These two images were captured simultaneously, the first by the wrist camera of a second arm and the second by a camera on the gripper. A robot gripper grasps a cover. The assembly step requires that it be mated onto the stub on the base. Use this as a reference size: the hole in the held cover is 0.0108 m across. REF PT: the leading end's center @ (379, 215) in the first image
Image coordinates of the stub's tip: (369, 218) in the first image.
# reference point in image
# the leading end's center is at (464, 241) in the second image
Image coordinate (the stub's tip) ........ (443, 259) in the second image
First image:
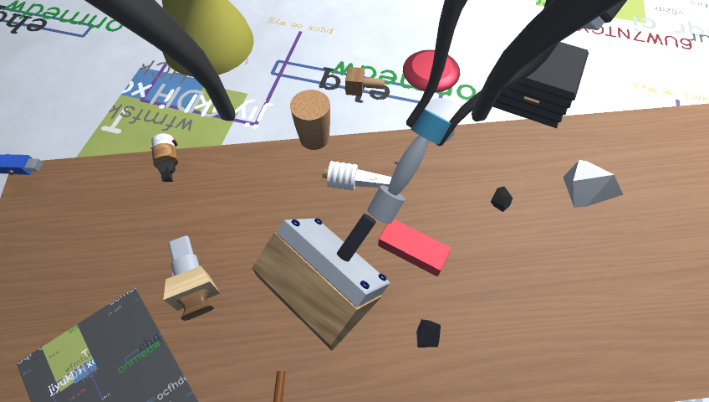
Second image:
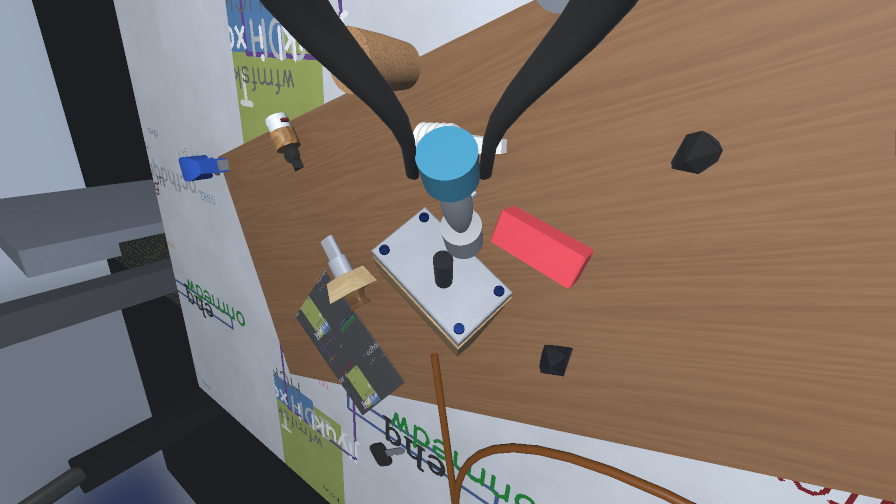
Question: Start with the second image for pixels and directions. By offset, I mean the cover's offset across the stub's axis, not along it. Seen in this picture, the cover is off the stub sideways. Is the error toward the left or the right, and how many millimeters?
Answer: Toward the right, 10 mm

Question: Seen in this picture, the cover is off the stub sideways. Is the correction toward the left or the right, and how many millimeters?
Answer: Toward the left, 10 mm

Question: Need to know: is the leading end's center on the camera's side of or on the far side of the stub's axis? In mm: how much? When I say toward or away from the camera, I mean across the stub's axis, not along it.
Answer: far side, 9 mm

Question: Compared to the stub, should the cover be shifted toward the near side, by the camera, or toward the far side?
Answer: Toward the near side, 9 mm.

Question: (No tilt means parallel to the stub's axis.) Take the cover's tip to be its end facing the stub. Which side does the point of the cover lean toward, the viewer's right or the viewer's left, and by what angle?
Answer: The viewer's right, 6.3°

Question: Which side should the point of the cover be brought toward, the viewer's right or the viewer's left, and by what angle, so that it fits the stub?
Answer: The viewer's left, 6.3°
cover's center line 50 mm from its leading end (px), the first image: (416, 150)
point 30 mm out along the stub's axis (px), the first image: (396, 179)
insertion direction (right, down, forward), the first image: [-0.54, 0.81, 0.23]
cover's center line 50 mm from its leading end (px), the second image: (453, 190)
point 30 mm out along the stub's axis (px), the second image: (442, 234)
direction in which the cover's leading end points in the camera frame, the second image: [0.10, 0.35, 0.93]
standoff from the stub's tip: 2 mm
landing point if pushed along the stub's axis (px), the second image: (463, 242)
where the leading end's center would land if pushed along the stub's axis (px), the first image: (377, 218)

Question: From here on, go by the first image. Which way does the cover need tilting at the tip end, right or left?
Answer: Left

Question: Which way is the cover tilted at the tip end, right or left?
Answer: Right
